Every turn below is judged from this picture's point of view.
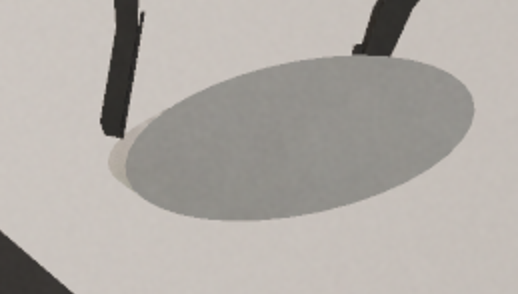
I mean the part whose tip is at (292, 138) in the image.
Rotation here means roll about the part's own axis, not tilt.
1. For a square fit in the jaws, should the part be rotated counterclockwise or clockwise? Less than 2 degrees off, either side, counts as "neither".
clockwise
